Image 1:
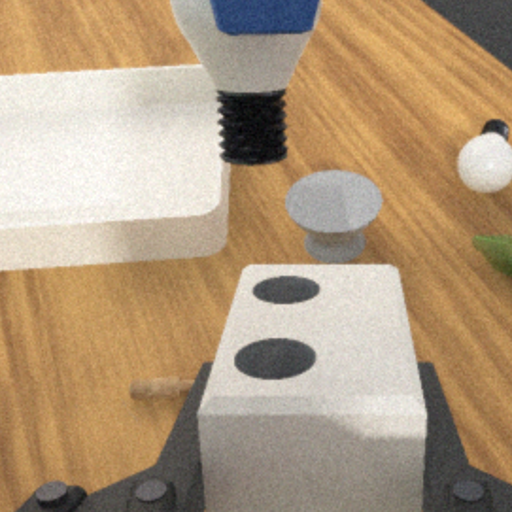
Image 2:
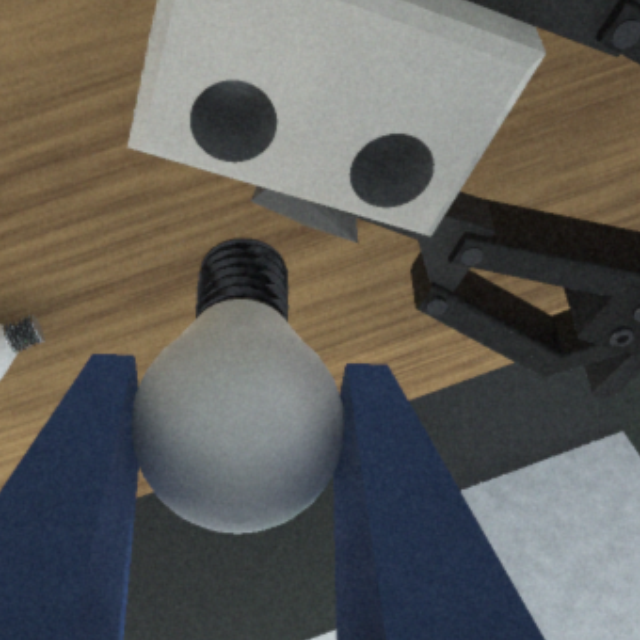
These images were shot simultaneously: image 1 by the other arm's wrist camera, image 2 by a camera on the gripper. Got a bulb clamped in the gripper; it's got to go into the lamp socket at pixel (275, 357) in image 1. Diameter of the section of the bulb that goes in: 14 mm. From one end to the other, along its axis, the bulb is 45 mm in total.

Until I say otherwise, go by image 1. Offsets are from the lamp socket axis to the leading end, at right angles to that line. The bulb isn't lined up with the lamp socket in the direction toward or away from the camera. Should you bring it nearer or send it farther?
Nearer

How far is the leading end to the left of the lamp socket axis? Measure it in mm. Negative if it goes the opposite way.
2.5

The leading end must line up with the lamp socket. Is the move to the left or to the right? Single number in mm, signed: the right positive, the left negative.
2.5
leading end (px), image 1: (254, 157)
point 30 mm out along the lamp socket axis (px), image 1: (269, 201)
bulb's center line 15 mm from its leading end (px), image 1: (250, 81)
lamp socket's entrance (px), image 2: (391, 172)
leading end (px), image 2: (243, 271)
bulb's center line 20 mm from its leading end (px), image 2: (240, 366)
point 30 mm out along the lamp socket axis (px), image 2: (408, 283)
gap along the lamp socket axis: 31.0 mm
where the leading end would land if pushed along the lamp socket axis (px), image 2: (247, 156)
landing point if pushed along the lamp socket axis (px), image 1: (260, 297)
